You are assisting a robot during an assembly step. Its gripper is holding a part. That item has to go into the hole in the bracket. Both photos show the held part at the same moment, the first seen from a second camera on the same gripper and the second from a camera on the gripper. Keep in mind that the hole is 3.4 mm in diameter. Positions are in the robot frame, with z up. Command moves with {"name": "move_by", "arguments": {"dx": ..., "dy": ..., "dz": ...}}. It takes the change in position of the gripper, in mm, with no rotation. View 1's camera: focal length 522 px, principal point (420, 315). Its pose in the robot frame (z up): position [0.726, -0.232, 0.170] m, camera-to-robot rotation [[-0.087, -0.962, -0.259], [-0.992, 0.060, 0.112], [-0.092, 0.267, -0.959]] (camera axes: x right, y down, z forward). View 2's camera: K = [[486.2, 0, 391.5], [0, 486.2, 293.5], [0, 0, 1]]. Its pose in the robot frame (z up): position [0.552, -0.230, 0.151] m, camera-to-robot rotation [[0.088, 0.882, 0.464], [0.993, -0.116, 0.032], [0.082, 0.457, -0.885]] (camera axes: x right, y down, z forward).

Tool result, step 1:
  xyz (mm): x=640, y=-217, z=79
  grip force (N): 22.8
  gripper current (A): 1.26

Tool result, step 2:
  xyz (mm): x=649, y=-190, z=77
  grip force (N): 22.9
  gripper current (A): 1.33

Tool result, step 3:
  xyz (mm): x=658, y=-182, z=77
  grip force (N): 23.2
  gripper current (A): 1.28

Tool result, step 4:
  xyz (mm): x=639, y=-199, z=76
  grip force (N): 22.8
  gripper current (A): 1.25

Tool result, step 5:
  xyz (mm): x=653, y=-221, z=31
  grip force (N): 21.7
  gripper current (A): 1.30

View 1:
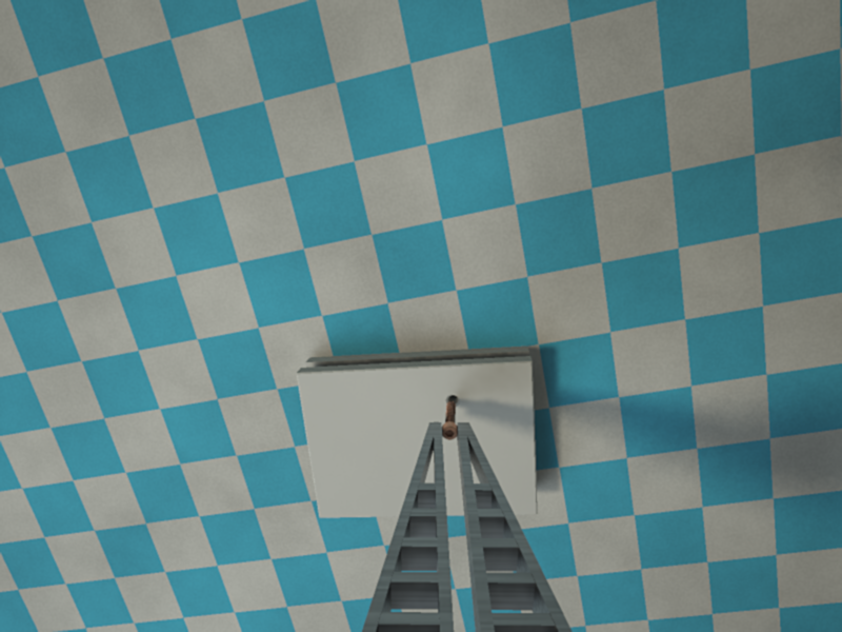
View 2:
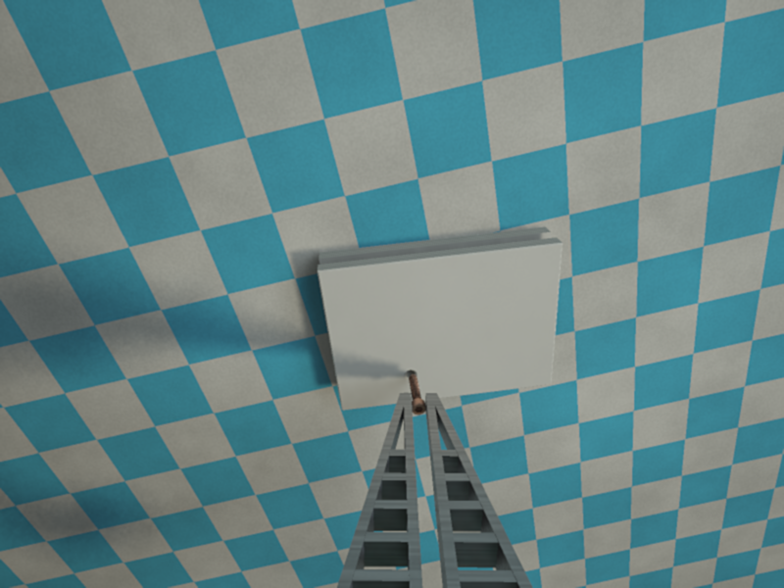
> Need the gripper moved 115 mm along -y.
{"name": "move_by", "arguments": {"dx": 0, "dy": -115, "dz": 0}}
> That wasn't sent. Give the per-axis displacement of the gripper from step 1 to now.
x=13, y=-4, z=-48
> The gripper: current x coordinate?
653
